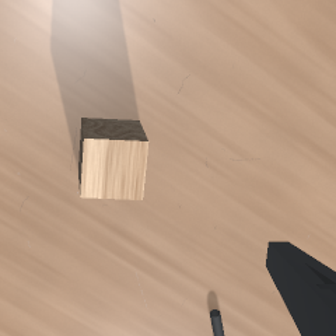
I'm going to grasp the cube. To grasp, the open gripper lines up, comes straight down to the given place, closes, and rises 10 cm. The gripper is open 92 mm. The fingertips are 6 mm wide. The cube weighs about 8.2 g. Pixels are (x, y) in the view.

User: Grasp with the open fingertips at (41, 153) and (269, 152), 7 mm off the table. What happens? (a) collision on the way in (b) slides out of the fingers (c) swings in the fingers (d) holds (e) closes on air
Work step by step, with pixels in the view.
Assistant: Way in: clear.
The fingers overlap it by 17 mm from their tips.
Width at the pads: 23 mm
Once gripped, the pads press on it head-on.
Weight: about 8.2 g
Center of mass: (110, 157), 1 mm horizontally from the middle of where it's gripped
The pads can hold that.
Answer: d
